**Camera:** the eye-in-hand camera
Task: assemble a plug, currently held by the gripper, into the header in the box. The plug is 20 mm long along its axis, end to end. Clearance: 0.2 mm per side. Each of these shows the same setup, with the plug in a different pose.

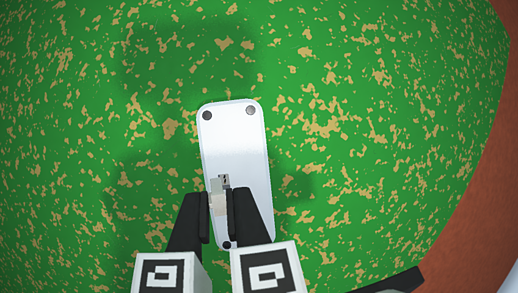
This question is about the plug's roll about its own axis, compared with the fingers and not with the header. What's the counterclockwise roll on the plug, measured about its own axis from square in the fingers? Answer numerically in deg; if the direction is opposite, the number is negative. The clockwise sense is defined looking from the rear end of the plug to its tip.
0

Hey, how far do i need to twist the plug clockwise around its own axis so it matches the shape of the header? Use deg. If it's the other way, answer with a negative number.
0

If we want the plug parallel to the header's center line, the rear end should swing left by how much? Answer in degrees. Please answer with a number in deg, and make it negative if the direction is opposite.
9

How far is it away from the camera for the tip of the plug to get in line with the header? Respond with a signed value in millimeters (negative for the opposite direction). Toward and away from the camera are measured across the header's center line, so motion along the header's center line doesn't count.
-1.2

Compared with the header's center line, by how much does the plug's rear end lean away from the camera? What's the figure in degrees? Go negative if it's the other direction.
3

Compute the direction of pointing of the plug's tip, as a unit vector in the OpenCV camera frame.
[-0.21, -0.19, 0.96]

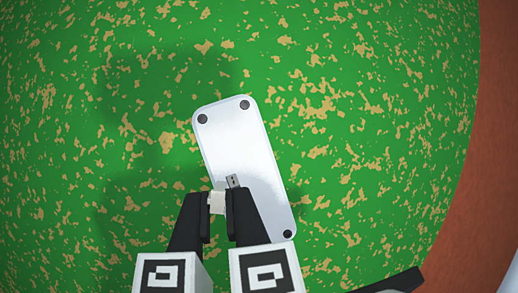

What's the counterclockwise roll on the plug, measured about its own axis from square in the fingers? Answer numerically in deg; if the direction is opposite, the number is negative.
-12

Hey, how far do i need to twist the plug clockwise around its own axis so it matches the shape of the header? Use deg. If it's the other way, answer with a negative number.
-24

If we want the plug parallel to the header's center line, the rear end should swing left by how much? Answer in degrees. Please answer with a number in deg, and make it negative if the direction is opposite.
-3

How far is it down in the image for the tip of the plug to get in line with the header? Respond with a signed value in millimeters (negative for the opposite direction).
-2.6

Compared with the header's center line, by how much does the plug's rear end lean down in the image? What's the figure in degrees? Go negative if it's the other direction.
1

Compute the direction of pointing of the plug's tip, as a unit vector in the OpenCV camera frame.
[-0.07, -0.06, 1.00]

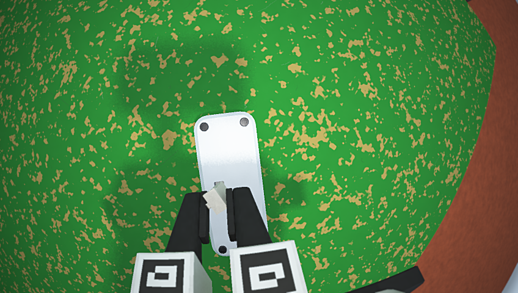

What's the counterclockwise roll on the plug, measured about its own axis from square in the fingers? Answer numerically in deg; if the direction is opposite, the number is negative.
28

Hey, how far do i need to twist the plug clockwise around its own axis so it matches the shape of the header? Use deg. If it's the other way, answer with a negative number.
28

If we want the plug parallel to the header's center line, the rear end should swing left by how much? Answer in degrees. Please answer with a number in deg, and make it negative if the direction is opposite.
-5

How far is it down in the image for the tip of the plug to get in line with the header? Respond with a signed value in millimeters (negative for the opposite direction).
1.8

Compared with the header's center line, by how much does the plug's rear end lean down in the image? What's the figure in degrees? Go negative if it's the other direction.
-1

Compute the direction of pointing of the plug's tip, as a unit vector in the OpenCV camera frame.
[-0.01, -0.01, 1.00]

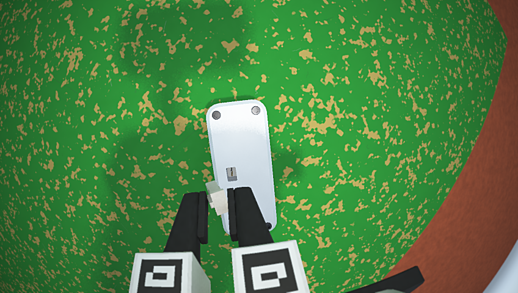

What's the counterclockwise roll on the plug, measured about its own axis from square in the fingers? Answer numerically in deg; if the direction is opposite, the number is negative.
9

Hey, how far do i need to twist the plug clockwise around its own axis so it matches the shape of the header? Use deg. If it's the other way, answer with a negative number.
8

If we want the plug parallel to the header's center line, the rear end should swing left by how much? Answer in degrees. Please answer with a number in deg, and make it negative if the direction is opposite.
12

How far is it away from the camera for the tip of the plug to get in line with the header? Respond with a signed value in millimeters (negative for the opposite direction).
-2.7

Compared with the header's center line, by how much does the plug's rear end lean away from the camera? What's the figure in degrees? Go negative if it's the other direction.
-9

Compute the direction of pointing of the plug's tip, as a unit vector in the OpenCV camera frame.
[-0.31, -0.06, 0.95]

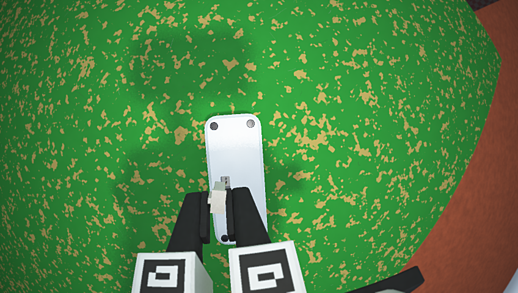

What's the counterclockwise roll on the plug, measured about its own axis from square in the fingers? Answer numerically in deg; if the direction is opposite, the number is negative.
-14

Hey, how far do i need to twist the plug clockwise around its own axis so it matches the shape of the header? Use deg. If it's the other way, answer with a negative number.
-11

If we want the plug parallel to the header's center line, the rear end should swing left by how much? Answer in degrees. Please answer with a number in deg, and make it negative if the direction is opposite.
3

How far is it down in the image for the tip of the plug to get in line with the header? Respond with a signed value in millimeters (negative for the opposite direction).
2.3

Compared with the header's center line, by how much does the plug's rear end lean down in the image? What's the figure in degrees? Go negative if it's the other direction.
-1

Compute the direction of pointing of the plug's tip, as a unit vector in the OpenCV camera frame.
[-0.12, -0.03, 0.99]

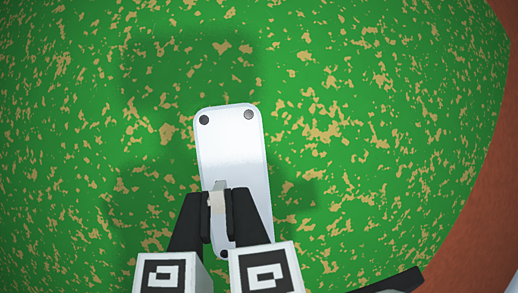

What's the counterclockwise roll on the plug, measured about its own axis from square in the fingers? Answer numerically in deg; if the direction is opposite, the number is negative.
0

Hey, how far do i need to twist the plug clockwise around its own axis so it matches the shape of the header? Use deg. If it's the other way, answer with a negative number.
0

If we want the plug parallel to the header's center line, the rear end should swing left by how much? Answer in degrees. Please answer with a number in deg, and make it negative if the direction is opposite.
0

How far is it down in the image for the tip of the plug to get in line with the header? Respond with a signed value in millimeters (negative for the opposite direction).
0.0

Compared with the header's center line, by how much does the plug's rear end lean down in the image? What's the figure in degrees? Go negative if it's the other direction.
0

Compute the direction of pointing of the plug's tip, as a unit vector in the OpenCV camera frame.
[-0.07, -0.06, 1.00]

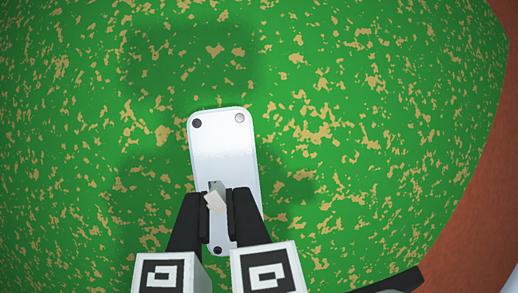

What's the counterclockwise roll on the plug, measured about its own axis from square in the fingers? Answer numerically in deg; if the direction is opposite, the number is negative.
26

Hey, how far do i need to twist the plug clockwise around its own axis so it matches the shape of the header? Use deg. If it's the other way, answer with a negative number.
26

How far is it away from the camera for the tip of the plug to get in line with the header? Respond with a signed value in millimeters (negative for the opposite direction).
2.3

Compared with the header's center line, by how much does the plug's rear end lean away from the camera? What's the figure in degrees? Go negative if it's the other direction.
-2

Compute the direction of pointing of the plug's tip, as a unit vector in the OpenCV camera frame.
[-0.07, -0.06, 1.00]

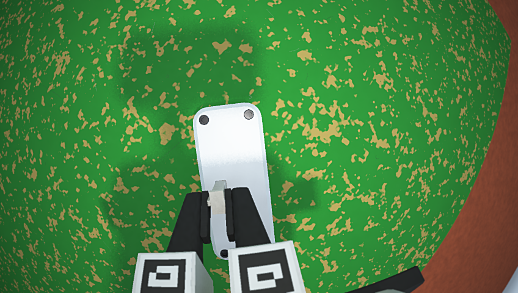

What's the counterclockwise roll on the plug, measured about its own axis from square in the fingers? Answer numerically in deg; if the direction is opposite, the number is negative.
0

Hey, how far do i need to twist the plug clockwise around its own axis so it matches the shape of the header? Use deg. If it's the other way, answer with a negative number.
0

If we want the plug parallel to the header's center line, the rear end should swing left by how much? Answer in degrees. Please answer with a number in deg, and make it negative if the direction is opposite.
0

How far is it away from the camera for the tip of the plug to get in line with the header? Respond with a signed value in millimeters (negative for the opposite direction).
0.1

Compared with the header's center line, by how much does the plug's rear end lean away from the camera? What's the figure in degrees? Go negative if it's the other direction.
0

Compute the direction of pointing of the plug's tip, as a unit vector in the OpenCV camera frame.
[-0.07, -0.06, 1.00]
